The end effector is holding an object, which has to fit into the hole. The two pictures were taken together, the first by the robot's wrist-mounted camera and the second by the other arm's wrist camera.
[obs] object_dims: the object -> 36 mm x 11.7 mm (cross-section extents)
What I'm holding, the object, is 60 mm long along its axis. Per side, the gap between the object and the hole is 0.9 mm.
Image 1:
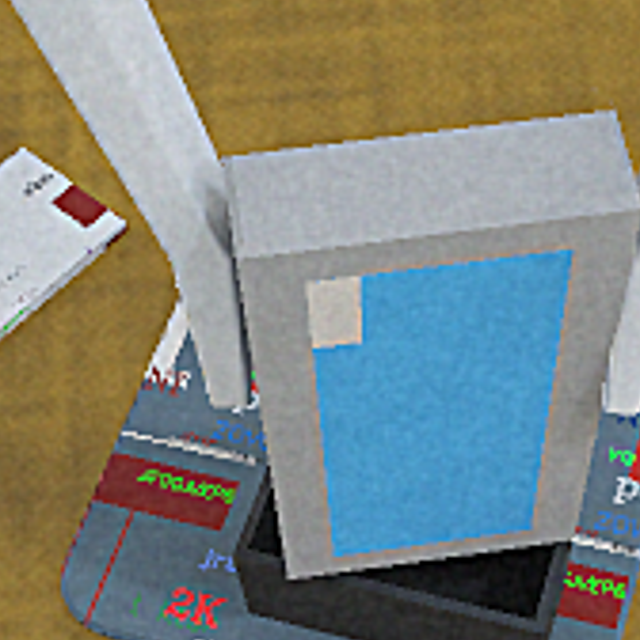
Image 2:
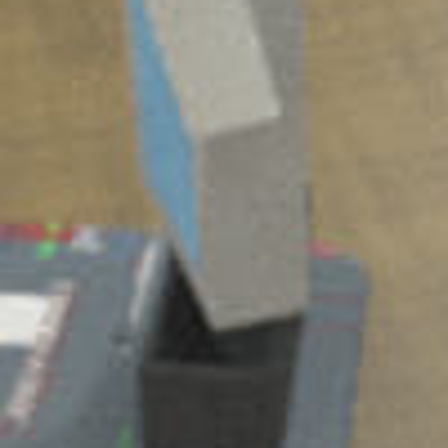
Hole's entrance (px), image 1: x=404, y=539
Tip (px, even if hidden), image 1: x=424, y=523
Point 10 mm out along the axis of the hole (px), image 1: x=401, y=498
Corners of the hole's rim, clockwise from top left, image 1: x=280, y=462, x=561, y=529, x=534, y=620, x=247, y=549
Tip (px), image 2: x=218, y=243
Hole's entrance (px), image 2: x=230, y=268
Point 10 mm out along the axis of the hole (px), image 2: x=227, y=204
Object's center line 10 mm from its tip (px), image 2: x=215, y=177
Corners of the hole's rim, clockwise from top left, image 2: x=200, y=181, x=299, y=186, x=265, y=369, x=151, y=362
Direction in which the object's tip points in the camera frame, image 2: [0.00, 0.82, 0.57]
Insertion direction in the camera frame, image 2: [-0.01, 0.81, 0.59]
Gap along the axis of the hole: 2.2 mm
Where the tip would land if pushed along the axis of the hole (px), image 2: x=219, y=257
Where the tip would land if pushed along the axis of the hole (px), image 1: x=424, y=532

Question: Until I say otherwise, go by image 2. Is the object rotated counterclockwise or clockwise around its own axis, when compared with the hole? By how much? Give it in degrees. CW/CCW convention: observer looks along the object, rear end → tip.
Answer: Counterclockwise, 25°

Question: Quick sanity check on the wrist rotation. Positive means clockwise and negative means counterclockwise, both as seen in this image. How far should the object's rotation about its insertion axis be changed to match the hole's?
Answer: 25°

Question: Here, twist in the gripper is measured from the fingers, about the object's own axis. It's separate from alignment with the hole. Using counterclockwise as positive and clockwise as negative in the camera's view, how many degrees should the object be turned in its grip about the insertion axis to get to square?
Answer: -10°

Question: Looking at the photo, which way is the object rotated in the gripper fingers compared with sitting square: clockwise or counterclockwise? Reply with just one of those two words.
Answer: counterclockwise

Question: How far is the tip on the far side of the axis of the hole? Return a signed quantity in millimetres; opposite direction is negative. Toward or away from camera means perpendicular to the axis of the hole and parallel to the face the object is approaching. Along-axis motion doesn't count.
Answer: 2.5

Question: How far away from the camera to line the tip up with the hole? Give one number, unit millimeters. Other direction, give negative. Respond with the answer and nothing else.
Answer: -2.5

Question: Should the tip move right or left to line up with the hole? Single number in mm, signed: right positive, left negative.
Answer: 1.3

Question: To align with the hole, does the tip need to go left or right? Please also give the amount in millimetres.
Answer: Right, 1.3 mm

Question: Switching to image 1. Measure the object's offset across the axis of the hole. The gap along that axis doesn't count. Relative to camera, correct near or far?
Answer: Near

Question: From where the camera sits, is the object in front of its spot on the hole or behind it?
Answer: behind
